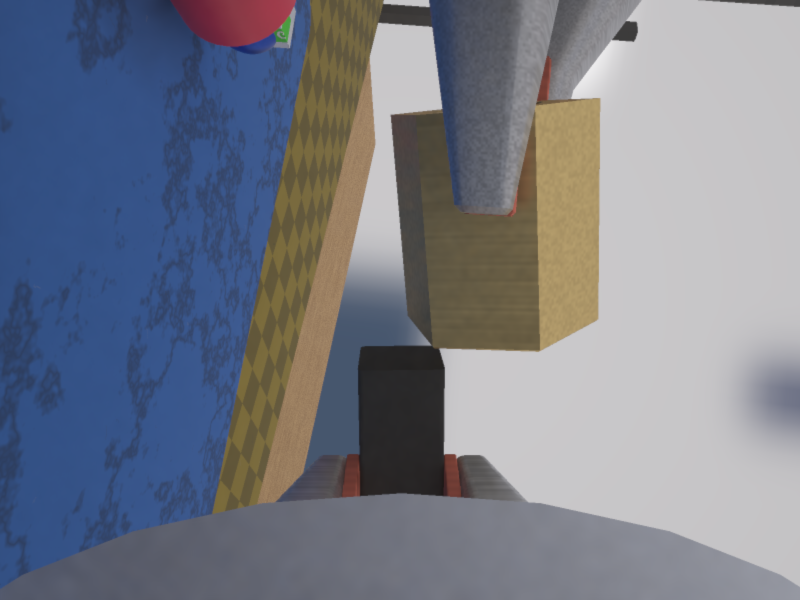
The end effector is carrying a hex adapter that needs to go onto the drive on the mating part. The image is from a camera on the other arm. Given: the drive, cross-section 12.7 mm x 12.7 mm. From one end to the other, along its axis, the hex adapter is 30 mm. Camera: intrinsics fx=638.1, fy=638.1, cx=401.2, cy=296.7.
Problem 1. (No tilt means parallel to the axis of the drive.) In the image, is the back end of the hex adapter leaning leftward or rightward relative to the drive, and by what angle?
Leftward, 4°
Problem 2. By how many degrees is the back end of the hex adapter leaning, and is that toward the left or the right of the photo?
4°, toward the left.
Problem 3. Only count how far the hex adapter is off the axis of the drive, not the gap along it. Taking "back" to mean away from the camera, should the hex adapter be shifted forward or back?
back
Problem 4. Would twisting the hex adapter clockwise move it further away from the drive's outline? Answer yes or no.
Yes
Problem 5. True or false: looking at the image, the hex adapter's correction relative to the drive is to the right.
False
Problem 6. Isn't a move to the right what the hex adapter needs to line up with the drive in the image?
No
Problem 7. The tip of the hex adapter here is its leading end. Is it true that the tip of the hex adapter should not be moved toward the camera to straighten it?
No
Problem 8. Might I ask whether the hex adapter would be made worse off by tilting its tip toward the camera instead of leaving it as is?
No
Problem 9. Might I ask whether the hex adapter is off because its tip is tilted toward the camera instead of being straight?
No
